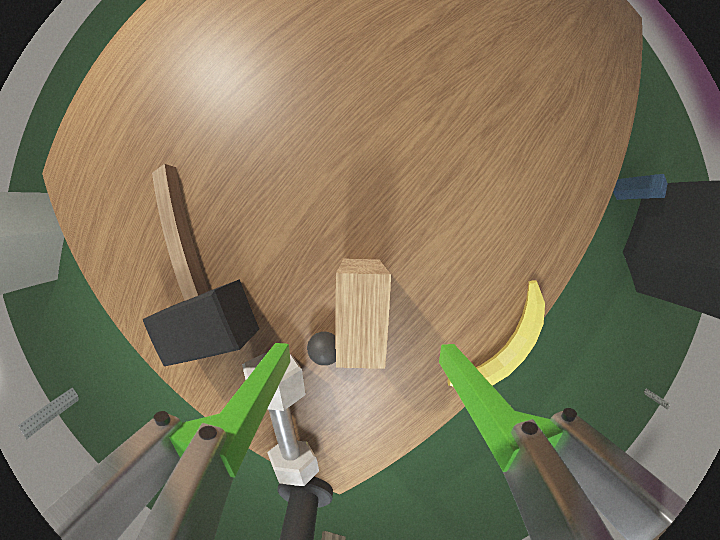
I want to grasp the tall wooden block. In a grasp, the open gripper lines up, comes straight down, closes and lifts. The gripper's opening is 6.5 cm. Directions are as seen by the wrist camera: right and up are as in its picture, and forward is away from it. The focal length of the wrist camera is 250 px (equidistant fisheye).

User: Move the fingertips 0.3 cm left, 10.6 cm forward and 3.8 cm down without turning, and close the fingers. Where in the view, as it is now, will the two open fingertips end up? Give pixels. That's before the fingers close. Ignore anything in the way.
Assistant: (321, 354) and (396, 355)

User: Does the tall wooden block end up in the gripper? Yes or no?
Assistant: No
